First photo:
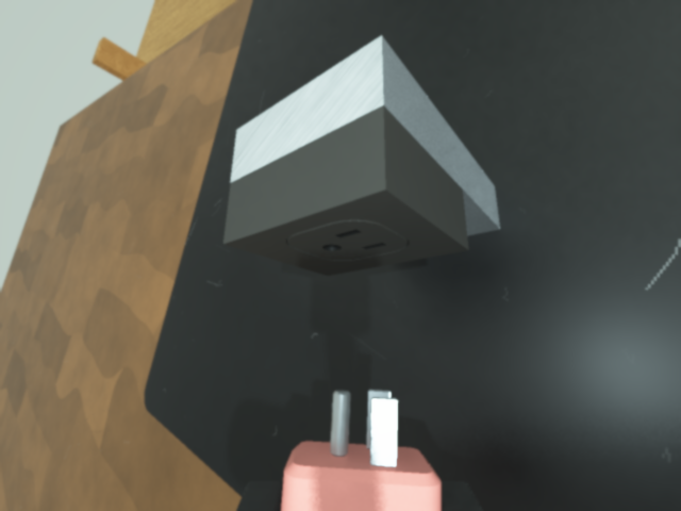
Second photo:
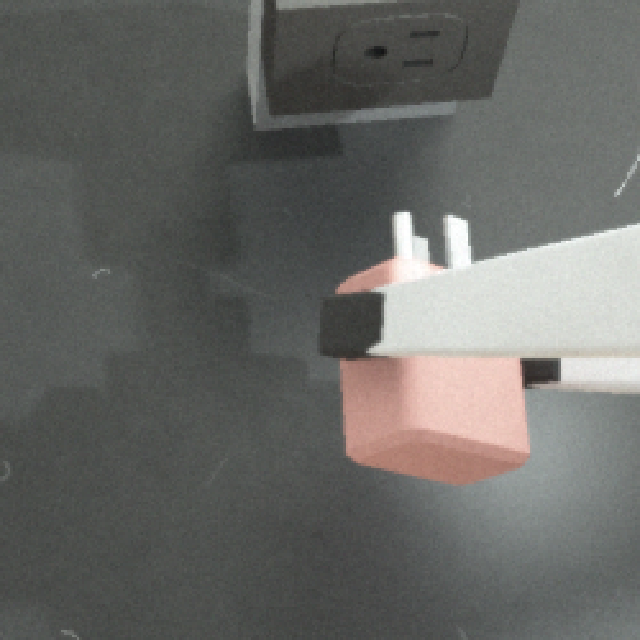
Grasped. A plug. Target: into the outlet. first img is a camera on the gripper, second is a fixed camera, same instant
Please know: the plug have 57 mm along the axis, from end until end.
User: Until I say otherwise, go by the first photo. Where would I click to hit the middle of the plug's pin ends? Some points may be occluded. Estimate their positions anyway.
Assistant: (363, 392)
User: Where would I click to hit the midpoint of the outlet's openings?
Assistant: (347, 243)
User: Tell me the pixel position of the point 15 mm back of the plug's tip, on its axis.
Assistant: (360, 452)
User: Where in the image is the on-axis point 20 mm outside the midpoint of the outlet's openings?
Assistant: (346, 312)
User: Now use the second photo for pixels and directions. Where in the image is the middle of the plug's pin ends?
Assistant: (419, 221)
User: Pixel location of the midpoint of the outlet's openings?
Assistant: (399, 50)
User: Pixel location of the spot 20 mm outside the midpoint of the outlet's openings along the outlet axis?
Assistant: (413, 123)
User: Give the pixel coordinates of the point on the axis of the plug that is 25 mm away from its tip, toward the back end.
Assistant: (428, 324)
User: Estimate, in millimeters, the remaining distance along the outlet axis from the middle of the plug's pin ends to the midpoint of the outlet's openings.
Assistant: 40.9 mm
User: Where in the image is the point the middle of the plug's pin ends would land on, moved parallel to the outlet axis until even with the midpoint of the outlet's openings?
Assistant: (391, 71)
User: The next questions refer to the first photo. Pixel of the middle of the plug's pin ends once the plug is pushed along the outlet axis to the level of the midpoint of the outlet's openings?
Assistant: (362, 252)
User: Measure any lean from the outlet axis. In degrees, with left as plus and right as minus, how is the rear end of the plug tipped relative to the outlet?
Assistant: +2.5°
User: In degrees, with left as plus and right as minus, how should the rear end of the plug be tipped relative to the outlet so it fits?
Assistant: -2.5°
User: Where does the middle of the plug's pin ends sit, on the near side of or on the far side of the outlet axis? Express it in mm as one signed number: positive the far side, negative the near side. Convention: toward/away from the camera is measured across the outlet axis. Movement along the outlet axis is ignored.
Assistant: 7.8
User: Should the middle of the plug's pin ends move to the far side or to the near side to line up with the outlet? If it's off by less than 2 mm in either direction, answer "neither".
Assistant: Near side
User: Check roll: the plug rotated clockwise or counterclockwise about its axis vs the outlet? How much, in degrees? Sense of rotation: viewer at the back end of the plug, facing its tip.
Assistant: 38.6° clockwise
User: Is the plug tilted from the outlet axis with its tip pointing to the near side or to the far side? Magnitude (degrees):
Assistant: 4.5° to the near side
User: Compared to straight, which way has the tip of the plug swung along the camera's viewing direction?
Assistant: Toward the camera
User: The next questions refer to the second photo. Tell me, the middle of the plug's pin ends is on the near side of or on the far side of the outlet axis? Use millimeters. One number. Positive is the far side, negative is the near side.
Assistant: 8.7
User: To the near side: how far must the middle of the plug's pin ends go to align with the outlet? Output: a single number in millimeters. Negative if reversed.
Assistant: 8.7
